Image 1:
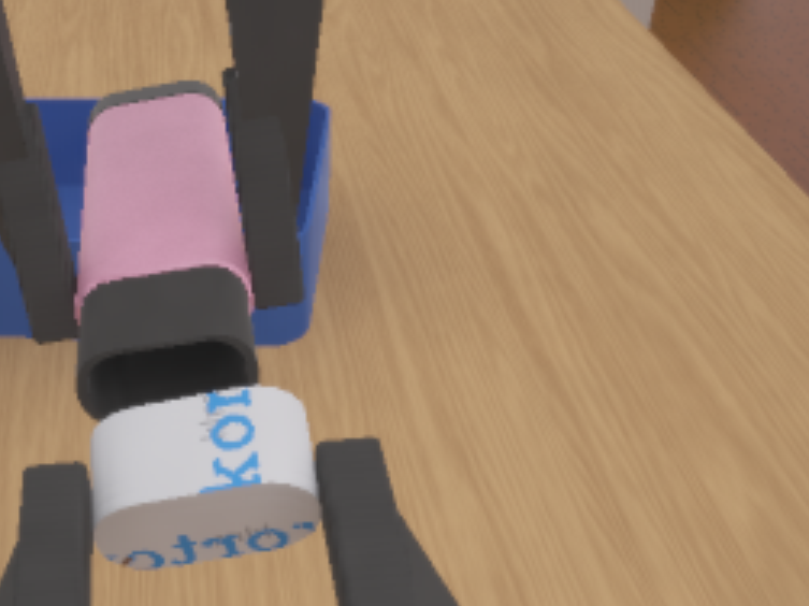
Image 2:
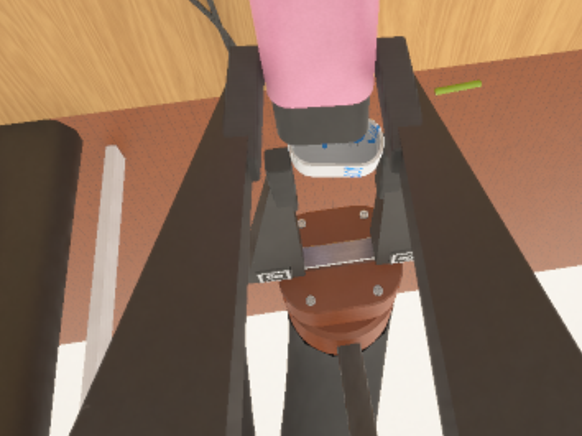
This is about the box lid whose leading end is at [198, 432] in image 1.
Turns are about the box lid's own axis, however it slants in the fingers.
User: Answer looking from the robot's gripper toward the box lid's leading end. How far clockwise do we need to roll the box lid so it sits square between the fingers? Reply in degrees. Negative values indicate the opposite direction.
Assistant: 9
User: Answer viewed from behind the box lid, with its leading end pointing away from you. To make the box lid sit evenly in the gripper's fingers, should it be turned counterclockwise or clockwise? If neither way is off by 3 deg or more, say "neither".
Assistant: clockwise
